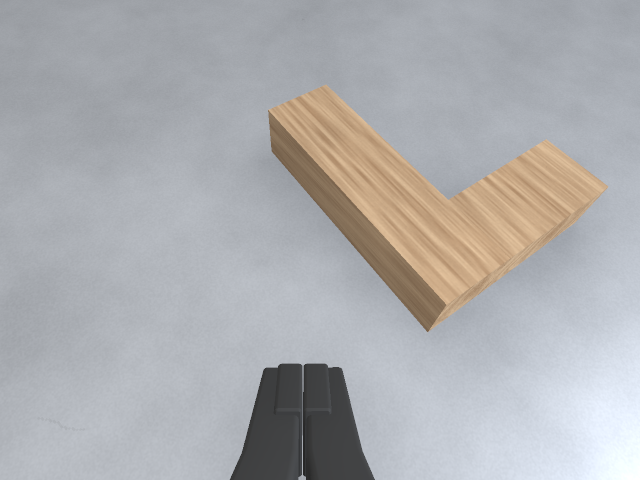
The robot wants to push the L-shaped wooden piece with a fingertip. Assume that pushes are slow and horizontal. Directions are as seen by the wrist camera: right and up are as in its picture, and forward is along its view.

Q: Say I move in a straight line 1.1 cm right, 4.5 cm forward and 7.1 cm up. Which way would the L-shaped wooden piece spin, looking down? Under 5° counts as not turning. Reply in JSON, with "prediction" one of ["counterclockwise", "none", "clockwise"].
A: {"prediction": "clockwise"}
